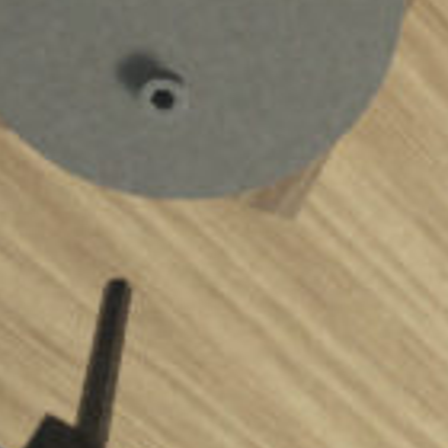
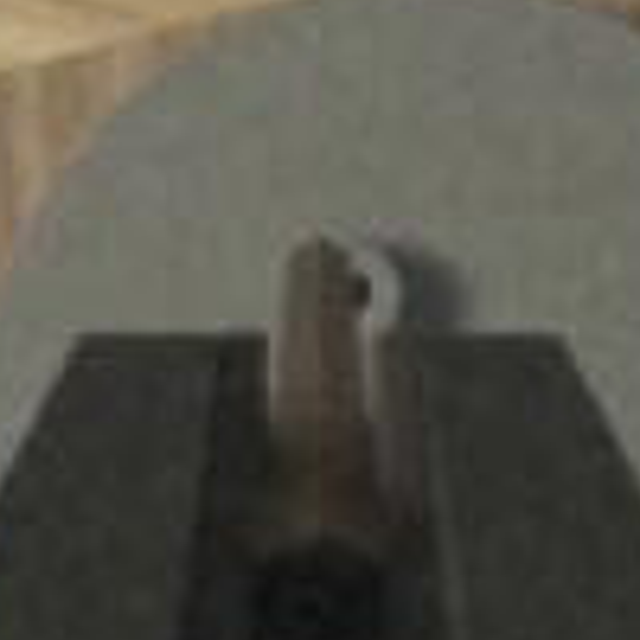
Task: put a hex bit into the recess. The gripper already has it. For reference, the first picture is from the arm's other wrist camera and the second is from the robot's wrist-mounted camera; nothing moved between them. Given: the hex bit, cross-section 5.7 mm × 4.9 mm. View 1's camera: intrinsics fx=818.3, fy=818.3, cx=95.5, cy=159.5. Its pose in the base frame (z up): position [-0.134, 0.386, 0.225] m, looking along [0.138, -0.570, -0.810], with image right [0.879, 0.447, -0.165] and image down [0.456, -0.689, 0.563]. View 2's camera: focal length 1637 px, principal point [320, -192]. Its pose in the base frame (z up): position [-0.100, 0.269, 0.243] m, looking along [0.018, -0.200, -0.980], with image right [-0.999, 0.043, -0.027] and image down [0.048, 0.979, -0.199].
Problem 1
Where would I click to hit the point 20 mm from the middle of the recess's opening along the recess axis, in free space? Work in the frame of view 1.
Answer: [153, 143]
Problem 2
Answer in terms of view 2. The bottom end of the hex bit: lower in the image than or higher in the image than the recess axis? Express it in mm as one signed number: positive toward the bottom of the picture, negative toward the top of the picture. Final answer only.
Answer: -7.3
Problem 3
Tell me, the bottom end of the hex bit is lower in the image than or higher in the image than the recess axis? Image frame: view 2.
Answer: higher
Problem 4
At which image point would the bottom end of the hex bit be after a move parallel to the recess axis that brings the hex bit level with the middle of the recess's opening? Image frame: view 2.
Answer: [334, 230]
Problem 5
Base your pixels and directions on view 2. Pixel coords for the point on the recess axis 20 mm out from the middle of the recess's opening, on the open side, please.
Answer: [346, 313]
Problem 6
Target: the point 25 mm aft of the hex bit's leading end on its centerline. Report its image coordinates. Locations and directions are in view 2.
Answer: [319, 339]
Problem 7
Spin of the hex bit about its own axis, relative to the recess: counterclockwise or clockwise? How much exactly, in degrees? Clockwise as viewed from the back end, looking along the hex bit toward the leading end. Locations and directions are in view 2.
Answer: Hard to tell from this view: probably between 25 deg clockwise and 6 deg counterclockwise. A closer look or another angle would help.
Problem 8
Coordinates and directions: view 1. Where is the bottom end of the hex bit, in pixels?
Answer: [118, 287]
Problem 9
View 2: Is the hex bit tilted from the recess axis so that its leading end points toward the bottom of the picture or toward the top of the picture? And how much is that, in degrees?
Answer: 5 deg up
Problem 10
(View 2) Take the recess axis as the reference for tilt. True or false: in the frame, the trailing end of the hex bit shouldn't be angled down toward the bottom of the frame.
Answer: True
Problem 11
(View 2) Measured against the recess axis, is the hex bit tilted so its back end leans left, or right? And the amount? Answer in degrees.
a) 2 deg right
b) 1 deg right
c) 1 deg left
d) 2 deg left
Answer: a
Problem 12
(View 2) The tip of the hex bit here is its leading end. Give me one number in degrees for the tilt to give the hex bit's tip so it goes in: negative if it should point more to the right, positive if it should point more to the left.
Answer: -2°
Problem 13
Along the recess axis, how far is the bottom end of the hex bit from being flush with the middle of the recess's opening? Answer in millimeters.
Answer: 61.1 mm
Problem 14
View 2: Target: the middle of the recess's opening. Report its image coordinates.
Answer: [348, 295]
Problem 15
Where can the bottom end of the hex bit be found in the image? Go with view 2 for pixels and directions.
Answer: [319, 271]
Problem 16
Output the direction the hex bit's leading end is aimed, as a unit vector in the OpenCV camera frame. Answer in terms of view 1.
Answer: [0.14, -0.48, 0.86]
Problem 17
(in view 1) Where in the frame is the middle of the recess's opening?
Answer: [162, 99]
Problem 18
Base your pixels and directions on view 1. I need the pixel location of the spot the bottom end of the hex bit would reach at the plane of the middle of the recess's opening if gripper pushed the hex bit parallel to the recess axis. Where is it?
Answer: [152, 123]
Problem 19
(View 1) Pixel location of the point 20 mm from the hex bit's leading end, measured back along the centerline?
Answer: [105, 357]
